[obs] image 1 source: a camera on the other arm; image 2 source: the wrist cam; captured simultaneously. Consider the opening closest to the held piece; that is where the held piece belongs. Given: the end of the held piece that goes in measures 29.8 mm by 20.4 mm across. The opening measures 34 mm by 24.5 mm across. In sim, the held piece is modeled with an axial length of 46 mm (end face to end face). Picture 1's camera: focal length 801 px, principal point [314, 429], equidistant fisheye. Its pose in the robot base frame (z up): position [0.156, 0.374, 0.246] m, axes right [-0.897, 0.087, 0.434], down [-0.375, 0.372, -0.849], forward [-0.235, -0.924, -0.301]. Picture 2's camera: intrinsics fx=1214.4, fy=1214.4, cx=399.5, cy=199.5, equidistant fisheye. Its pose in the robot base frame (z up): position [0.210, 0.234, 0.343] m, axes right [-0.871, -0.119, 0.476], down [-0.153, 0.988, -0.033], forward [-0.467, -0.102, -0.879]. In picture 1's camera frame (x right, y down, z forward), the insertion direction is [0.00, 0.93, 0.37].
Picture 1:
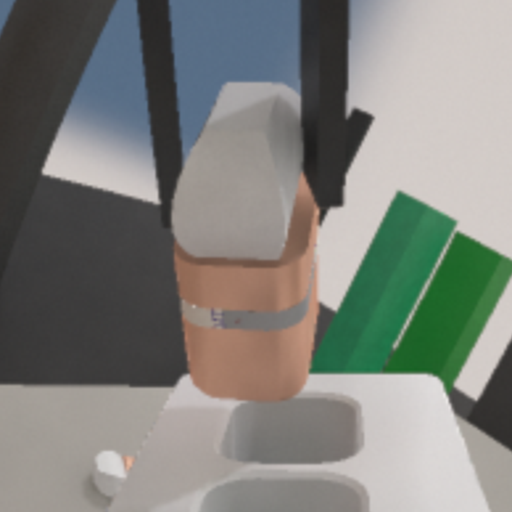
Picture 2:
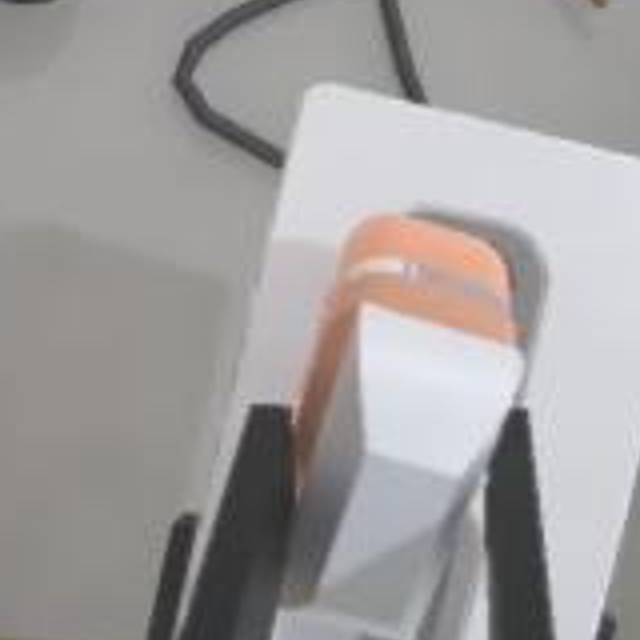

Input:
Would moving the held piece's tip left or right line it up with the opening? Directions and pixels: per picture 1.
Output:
right
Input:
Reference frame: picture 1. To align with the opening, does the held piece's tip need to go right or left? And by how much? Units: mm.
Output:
6.0 mm right
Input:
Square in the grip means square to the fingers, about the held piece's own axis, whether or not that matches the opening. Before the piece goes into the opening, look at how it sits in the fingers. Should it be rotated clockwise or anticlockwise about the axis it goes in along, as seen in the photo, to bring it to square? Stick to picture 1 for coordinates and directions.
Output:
It should be rotated anticlockwise.
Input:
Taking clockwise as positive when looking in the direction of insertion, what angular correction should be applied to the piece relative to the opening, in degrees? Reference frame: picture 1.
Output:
-4°
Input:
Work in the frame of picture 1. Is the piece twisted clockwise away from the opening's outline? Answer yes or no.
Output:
Yes
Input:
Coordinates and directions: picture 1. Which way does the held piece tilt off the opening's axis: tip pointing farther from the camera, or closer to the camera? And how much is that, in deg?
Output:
25 degrees farther
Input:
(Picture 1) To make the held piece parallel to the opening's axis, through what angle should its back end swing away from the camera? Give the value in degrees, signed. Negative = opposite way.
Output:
25
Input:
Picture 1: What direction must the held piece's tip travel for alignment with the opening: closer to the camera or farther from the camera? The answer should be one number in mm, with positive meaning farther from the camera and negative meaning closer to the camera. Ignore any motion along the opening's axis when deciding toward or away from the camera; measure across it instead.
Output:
-0.6
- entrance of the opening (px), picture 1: [291, 423]
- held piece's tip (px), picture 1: [257, 345]
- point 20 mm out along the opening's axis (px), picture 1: [290, 318]
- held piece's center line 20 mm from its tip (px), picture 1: [251, 253]
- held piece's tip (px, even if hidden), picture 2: [402, 329]
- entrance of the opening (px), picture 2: [440, 339]
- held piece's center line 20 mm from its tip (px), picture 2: [395, 405]
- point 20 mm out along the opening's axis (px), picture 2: [453, 342]
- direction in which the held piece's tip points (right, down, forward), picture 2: [0.04, -0.32, 0.95]
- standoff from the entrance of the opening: 15.0 mm
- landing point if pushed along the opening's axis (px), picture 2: [397, 328]
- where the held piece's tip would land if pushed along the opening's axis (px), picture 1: [259, 423]
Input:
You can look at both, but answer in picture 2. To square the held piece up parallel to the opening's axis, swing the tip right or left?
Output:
left
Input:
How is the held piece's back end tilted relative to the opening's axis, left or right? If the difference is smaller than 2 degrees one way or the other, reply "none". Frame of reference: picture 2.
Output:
left
